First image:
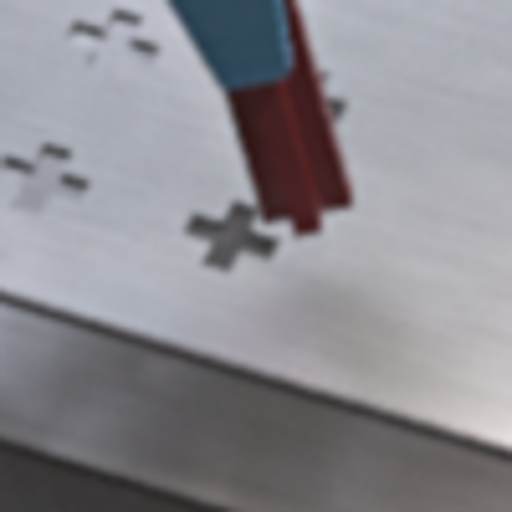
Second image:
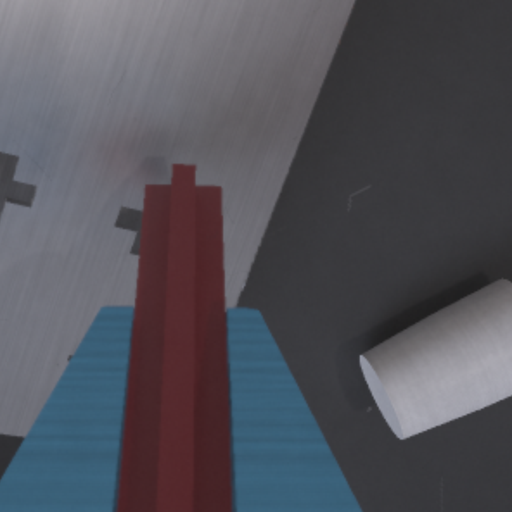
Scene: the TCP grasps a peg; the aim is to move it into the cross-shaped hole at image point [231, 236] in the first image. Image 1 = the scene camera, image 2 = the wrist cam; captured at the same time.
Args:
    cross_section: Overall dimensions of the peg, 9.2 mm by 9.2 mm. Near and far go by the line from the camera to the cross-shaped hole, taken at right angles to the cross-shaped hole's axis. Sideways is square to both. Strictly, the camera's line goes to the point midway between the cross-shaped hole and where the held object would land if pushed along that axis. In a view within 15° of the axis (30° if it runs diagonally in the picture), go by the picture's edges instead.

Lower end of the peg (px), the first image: x=308, y=208
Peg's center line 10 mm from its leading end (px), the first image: x=284, y=126
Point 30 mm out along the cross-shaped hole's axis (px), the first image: x=251, y=27
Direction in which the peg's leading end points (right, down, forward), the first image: [0.29, 0.74, 0.60]
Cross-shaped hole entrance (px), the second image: x=151, y=224
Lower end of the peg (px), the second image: x=183, y=193
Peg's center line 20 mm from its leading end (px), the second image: x=179, y=322
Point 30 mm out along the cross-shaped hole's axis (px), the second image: x=204, y=352
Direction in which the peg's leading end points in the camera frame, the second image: [-0.01, -0.57, 0.82]
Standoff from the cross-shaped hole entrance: 7 mm
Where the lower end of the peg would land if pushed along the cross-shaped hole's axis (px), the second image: x=171, y=171
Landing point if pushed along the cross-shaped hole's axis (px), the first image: x=303, y=259
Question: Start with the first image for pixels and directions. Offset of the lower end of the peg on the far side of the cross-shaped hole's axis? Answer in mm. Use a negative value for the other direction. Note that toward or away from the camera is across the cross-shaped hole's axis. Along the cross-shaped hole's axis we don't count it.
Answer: -2
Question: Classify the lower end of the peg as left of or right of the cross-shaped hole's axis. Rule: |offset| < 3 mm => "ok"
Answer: Right
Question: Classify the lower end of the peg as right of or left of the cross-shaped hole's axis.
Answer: Right
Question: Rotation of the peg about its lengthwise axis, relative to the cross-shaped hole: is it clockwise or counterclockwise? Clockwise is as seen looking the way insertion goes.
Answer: Counterclockwise
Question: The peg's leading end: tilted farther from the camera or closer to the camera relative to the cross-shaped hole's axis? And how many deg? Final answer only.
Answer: 12° closer
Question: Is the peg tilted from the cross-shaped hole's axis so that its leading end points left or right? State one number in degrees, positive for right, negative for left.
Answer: 19
